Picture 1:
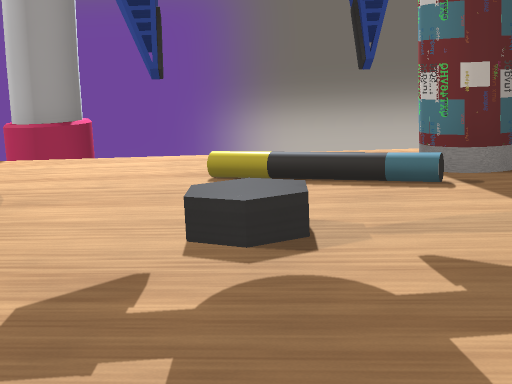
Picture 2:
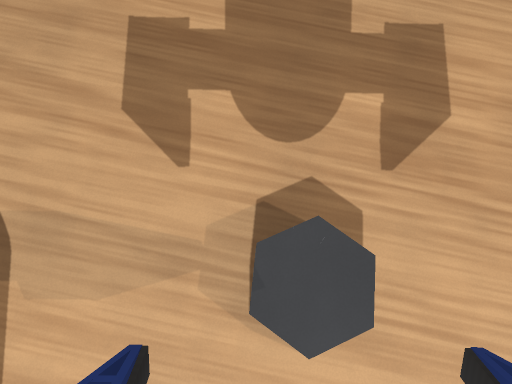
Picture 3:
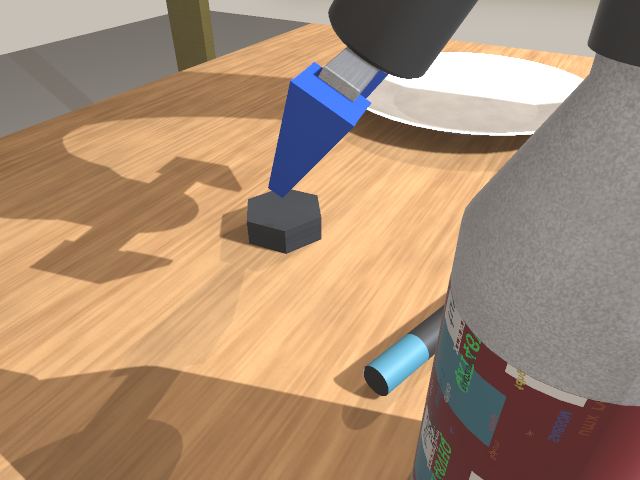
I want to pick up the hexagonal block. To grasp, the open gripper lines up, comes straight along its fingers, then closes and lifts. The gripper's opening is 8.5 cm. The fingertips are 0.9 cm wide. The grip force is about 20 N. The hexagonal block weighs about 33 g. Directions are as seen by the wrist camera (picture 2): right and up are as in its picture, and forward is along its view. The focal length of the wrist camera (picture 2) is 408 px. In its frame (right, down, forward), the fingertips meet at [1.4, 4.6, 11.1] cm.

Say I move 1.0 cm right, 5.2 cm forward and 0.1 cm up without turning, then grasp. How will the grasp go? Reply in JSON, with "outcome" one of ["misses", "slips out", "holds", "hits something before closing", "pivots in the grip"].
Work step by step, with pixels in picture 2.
Open fingertips: [207, 303] and [420, 306]
Their height above the table: 1.6 cm
Way in: clear.
The fingers overlap it by 0.6 cm from their tips.
Width at the pads: 4.9 cm
Once gripped, the pads press on it about 5° from head-on.
Weight: about 33 g
Center of mass: [310, 285]
The pads can hold that.
Answer: {"outcome": "holds"}
